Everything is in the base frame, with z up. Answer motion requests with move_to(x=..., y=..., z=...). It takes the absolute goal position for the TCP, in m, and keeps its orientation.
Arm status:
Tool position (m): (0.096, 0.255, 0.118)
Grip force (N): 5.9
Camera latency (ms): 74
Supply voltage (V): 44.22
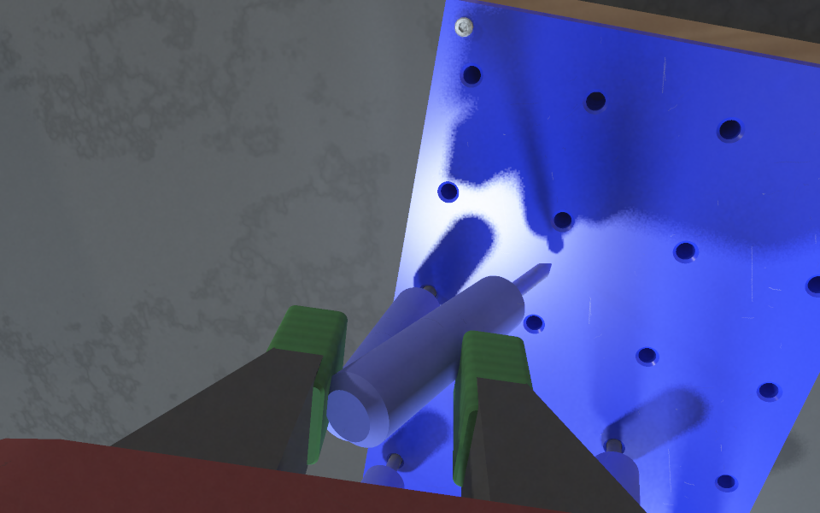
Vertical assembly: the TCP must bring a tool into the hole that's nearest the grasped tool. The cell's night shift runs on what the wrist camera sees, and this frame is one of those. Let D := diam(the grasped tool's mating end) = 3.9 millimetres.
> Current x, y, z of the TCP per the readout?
(0.096, 0.255, 0.118)

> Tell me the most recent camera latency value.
74 ms
